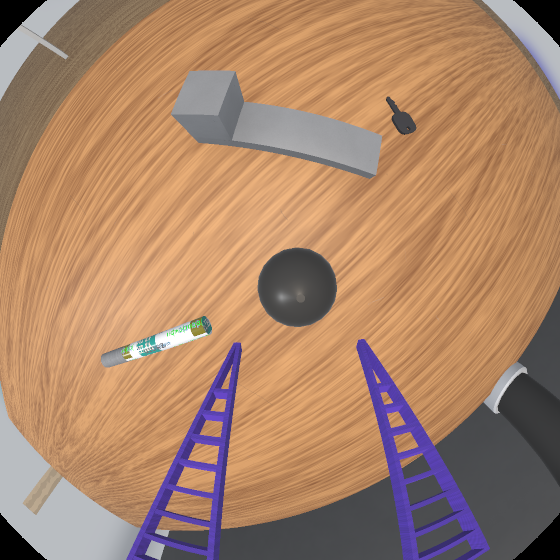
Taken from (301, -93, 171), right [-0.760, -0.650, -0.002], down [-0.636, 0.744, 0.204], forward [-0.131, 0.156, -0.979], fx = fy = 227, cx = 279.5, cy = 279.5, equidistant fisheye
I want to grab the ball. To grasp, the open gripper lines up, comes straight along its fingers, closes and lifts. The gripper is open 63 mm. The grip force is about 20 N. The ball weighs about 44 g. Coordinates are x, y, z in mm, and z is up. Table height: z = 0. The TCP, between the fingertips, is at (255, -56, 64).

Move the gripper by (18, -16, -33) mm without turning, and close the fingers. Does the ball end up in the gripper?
Yes
